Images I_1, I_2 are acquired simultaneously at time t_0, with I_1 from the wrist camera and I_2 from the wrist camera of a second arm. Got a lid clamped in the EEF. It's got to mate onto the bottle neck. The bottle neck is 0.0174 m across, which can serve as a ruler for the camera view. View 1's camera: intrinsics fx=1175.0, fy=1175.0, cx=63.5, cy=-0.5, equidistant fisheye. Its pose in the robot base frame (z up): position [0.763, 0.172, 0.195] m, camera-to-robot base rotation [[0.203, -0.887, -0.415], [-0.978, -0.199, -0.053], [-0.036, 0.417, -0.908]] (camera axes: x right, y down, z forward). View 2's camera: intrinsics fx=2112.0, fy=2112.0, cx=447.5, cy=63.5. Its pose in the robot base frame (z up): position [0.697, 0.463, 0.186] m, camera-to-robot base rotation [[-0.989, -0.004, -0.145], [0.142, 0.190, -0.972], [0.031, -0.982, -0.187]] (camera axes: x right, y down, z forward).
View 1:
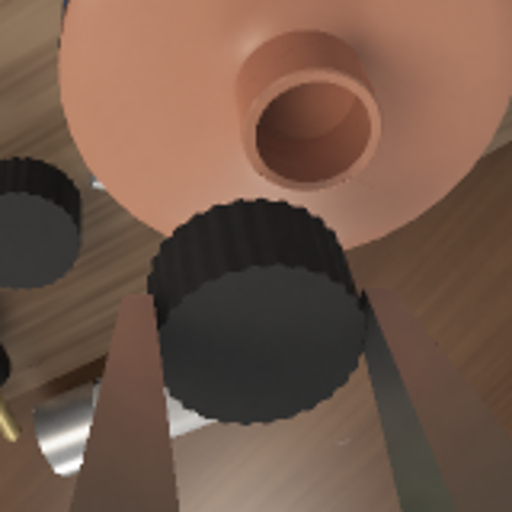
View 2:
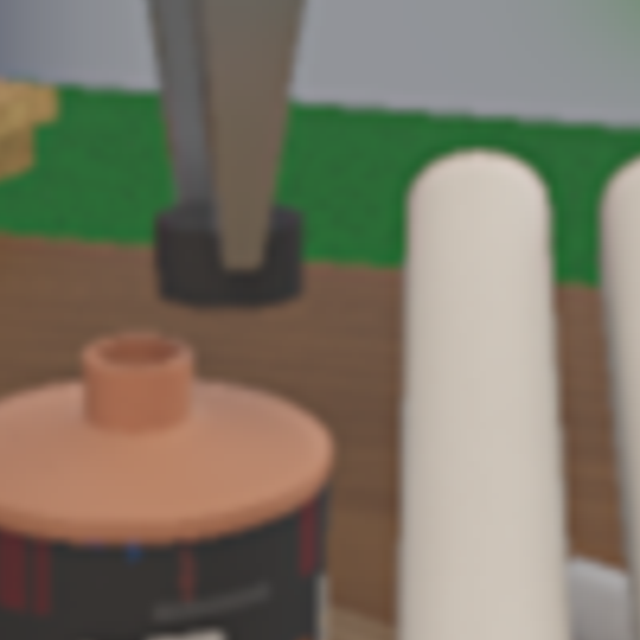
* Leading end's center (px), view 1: [247, 280]
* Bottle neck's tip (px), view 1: [313, 133]
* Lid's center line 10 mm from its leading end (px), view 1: [258, 335]
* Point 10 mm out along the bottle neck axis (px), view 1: [326, 178]
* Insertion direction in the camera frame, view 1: [0.04, -0.42, 0.91]
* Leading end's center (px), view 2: [230, 291]
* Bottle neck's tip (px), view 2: [137, 352]
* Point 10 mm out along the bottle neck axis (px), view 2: [137, 293]
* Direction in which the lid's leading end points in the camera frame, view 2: [-0.02, 0.99, 0.15]
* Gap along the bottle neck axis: 11.8 mm
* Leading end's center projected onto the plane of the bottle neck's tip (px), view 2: [229, 361]
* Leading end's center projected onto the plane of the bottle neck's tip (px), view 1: [238, 222]
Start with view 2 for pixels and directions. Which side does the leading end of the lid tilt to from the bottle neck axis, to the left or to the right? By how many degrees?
1 degree right
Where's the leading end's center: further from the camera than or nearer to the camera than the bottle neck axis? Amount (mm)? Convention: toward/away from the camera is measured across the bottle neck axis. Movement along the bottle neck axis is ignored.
5.0 mm nearer
